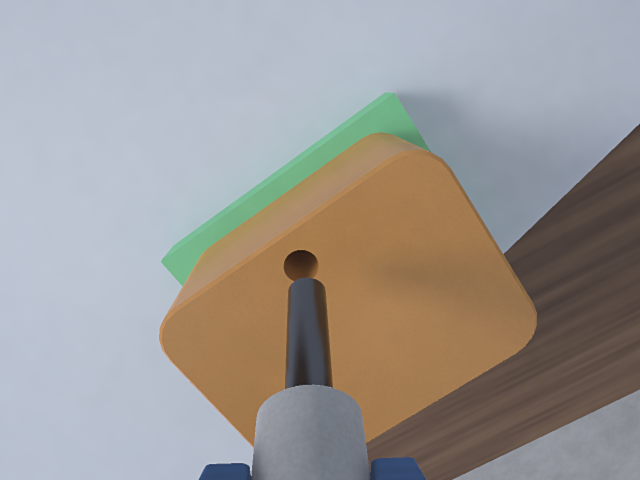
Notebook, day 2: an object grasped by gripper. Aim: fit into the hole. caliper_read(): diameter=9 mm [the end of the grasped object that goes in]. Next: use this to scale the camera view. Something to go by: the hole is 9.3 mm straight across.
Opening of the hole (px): (301, 266)
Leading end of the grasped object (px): (306, 292)
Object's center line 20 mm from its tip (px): (308, 356)
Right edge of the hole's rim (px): (318, 265)
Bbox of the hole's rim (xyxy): [283, 249, 318, 282]
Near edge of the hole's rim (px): (300, 249)
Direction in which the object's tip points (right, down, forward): [-0.04, -0.55, 0.84]
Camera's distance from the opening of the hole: 12.1 cm
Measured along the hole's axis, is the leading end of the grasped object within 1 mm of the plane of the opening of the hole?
No
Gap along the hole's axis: 13.6 mm
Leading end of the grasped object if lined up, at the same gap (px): (301, 287)
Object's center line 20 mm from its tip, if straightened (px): (308, 335)
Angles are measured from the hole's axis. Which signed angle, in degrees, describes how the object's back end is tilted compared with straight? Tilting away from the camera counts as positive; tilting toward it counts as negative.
+15°
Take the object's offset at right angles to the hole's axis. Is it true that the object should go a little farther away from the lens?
No
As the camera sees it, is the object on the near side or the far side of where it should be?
the far side
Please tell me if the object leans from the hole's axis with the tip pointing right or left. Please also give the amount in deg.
1° right
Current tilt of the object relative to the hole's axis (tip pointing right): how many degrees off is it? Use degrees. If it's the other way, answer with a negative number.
1
